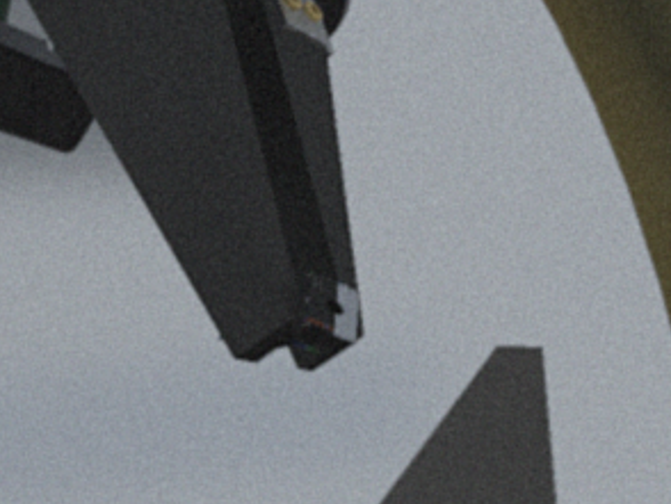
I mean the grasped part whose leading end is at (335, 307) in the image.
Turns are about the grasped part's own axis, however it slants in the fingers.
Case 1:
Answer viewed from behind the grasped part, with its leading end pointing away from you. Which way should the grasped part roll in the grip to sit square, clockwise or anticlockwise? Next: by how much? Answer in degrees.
Clockwise, 12 deg

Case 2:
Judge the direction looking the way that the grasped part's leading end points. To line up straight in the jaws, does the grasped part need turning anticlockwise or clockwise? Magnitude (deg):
Clockwise, 12 deg

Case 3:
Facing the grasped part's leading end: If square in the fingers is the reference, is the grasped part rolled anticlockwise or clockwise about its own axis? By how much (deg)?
Clockwise, 12 deg

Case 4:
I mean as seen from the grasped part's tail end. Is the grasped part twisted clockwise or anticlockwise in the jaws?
Anticlockwise

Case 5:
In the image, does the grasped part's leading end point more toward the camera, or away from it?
Toward
